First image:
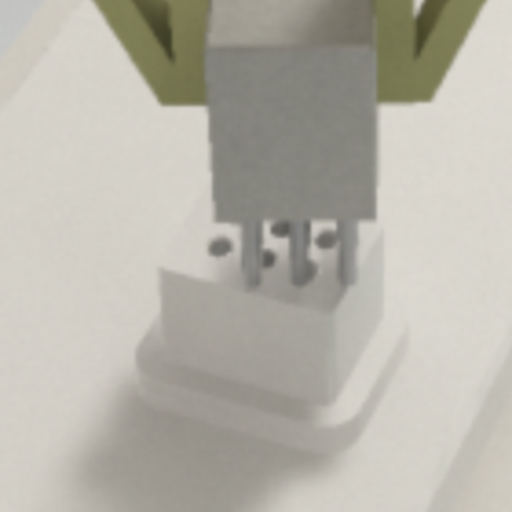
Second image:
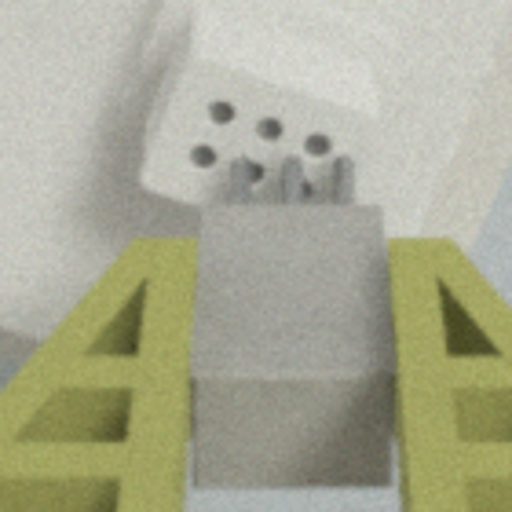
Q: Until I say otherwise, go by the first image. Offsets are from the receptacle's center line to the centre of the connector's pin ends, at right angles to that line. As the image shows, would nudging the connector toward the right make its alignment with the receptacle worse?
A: Yes
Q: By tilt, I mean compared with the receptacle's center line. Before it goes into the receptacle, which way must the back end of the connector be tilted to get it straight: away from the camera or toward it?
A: The back end must be tilted 4.4° away from the camera.
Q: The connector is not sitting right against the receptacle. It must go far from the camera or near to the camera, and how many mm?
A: Far from the camera, by 2.4 mm.
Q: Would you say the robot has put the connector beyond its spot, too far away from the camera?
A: No
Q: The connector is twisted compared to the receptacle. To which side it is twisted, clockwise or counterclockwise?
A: Counterclockwise
